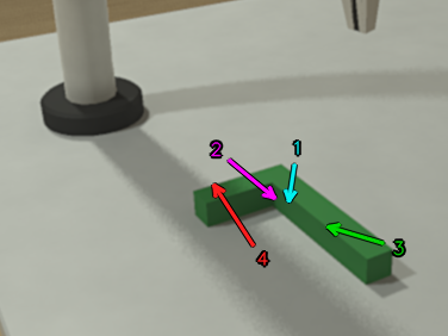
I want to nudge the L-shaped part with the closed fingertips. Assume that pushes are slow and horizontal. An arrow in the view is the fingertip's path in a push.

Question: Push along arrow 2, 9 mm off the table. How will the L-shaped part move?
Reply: It slides along with almost no turn.
